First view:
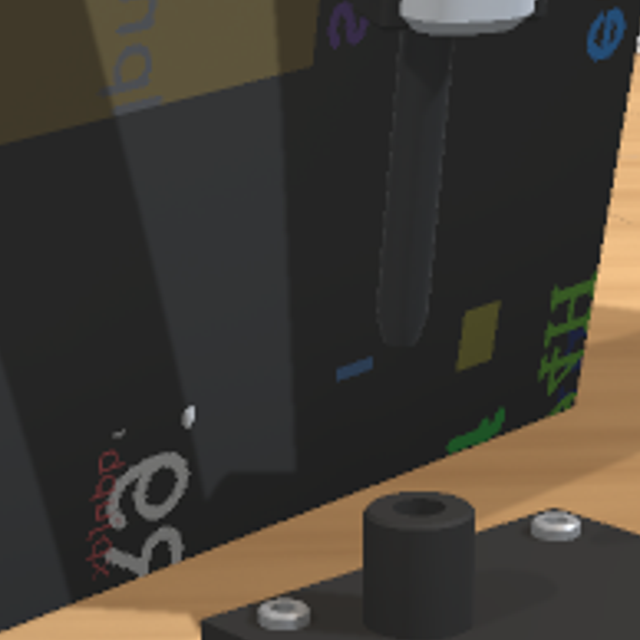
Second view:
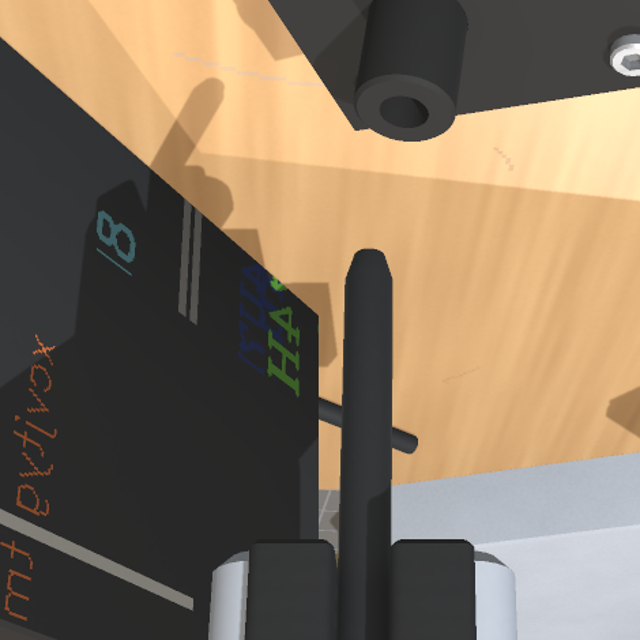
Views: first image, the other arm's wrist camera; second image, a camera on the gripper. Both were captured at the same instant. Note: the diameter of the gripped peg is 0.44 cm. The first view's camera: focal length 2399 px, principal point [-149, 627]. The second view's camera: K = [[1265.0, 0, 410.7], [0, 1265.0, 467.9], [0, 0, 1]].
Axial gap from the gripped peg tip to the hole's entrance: 15.4 mm

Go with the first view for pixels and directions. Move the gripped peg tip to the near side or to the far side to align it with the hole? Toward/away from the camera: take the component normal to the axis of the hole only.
Near side

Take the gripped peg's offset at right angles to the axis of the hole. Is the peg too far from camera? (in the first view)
Yes

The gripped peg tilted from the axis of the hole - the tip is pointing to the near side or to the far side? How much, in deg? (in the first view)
6 deg to the far side

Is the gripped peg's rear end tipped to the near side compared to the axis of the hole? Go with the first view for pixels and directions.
Yes
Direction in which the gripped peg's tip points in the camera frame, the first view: [0.02, 0.88, 0.48]
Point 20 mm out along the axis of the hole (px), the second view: [376, 294]
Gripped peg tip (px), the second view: [369, 257]
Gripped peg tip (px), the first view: [399, 341]

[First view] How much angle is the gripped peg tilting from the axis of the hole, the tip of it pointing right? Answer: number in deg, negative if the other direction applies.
-4

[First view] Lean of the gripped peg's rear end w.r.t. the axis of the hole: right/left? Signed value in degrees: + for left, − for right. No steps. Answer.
-4
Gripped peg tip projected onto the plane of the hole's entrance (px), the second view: [390, 120]
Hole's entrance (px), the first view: [419, 507]
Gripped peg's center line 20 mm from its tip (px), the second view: [366, 454]
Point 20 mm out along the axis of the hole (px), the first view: [421, 291]
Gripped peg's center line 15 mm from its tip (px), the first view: [414, 176]
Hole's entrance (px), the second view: [403, 112]
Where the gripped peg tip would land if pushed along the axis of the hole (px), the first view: [398, 504]

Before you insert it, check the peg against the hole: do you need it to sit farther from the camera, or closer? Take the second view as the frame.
Closer

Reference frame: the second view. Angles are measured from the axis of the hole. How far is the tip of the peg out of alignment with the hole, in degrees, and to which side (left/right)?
7 degrees, left

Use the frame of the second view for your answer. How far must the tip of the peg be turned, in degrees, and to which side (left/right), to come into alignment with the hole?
7 degrees, right

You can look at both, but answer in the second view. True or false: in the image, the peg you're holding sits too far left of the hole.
True

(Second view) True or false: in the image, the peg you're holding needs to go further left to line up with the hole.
False
